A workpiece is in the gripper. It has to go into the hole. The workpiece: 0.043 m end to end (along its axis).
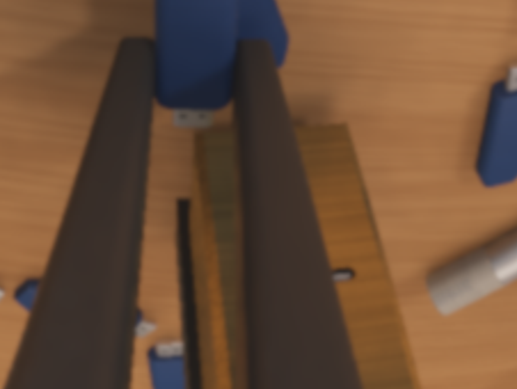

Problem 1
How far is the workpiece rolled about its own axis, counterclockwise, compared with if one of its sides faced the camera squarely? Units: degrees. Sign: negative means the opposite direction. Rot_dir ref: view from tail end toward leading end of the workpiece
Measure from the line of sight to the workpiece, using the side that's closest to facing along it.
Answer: +1

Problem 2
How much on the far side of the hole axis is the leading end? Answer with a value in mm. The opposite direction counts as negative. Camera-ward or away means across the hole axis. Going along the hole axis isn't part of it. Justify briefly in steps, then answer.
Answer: Leading end at (192, 123), hole at (332, 275)
Gap along the axis ≈ 7.5 mm
Pushed straight in, it lands at (191, 147)
Its miss has a component of 113.6 px farther from the camera
Scale that way ≈ 3.94 px/mm
Offset = 113.6 / 3.94 = 28.8 mm
Answer: +28.8

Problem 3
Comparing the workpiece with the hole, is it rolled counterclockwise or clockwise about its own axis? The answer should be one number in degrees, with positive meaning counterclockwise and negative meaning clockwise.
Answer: -5

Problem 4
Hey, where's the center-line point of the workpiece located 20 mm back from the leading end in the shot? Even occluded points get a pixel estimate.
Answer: (194, 50)

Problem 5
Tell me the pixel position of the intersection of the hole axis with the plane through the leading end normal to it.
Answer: (338, 252)

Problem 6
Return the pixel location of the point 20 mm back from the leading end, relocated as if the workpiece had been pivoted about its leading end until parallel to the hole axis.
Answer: (194, 50)
